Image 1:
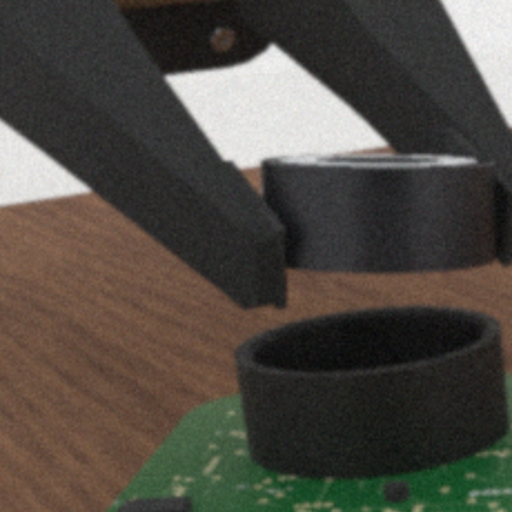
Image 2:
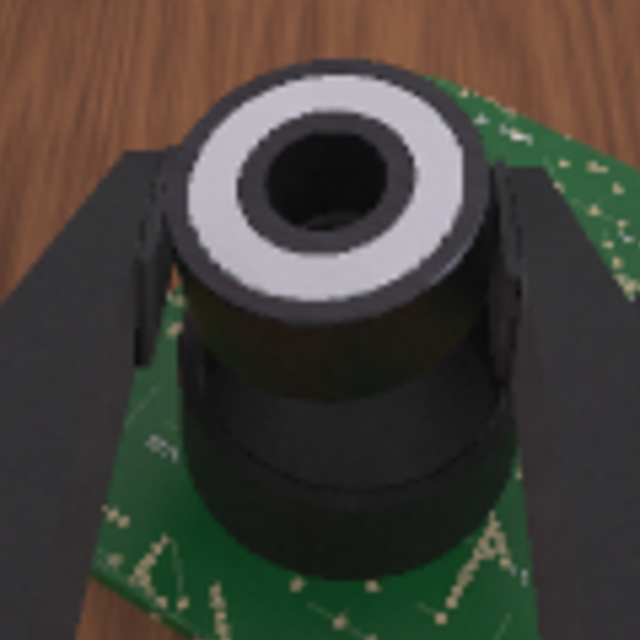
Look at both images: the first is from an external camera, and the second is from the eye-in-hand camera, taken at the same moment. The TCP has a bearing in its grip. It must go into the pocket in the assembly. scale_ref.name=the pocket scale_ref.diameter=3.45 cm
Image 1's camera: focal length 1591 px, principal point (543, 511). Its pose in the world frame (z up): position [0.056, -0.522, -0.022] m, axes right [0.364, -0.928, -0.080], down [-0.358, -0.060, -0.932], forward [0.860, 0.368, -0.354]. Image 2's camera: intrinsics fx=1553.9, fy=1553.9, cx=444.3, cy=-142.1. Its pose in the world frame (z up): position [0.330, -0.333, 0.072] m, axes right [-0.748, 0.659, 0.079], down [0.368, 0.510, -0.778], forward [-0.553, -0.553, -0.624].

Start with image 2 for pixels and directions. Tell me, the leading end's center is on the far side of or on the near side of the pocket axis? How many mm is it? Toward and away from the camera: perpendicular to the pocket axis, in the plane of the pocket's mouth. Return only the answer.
Far side, 2.1 mm
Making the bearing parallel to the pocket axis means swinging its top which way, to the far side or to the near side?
Far side
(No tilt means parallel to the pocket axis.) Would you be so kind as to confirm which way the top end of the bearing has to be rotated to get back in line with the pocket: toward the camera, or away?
Away
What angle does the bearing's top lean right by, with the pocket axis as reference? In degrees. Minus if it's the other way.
-7
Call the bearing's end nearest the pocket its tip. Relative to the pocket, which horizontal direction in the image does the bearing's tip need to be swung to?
Left
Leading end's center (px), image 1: (380, 259)
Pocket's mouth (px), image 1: (368, 338)
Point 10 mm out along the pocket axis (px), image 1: (360, 272)
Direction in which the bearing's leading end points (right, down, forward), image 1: [-0.01, 0.96, 0.27]
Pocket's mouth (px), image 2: (356, 340)
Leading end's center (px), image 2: (339, 260)
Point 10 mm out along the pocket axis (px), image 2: (360, 287)
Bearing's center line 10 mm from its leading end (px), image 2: (330, 204)
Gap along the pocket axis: 11.8 mm
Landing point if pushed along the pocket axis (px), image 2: (335, 324)
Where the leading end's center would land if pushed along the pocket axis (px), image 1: (389, 337)
